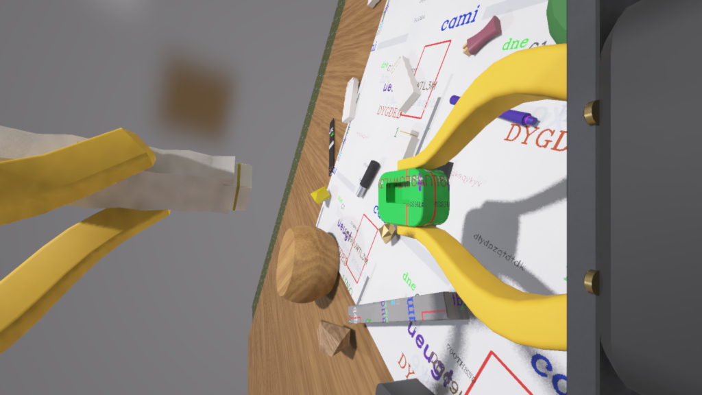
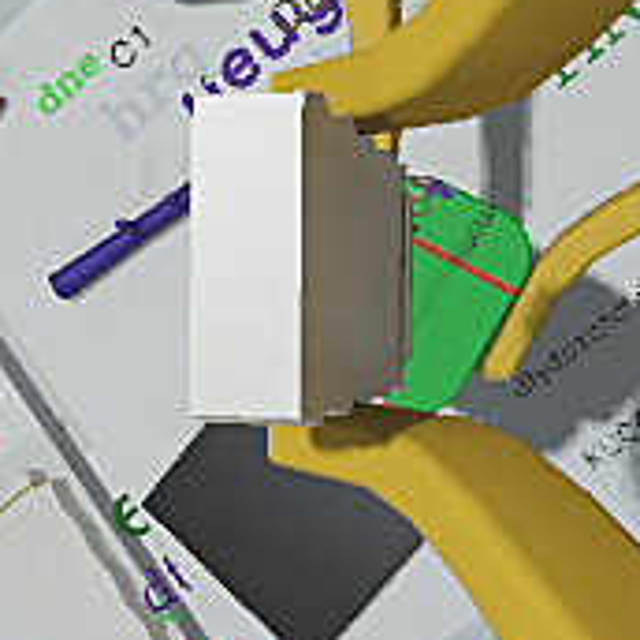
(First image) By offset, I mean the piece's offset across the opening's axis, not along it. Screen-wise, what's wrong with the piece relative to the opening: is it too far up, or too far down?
It's too far up on the screen.
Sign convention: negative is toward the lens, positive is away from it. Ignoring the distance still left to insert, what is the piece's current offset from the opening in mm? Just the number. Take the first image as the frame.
-1.6
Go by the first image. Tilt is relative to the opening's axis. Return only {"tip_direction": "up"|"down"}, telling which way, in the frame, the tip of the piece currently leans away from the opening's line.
{"tip_direction": "down"}
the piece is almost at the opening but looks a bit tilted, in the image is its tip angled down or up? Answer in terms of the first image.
its tip is angled down.
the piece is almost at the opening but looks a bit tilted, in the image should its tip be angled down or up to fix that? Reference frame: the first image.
its tip should be angled up.
